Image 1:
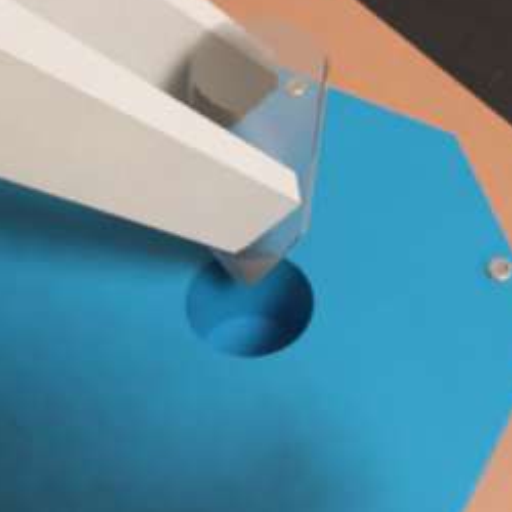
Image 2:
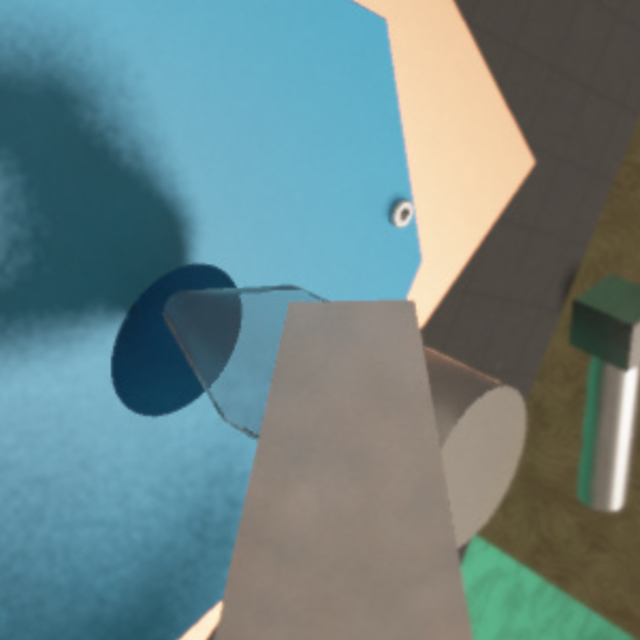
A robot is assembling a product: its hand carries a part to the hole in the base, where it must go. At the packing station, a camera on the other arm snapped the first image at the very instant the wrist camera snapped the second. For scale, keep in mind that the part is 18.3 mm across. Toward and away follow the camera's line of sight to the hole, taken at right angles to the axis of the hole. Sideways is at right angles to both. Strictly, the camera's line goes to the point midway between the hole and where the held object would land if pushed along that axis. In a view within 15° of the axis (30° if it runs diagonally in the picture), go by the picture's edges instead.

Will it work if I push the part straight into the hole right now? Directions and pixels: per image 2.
Not yet. Swing the part's tail end 3 degrees toward the bottom of the picture, pivoting on its leading end. Move the part 3.4 mm toward the bottom of the picture and 4.1 mm to the far side. Then push it straight in.
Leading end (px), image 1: (247, 274)
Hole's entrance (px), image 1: (249, 301)
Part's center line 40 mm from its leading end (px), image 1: (256, 102)
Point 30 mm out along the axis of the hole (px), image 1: (245, 184)
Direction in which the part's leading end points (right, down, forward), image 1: [-0.03, 0.49, 0.87]
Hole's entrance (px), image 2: (179, 340)
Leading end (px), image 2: (177, 307)
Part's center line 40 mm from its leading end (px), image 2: (424, 441)
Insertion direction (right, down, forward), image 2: [-0.69, -0.31, 0.66]
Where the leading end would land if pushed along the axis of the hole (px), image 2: (175, 306)
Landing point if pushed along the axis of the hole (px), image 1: (247, 275)
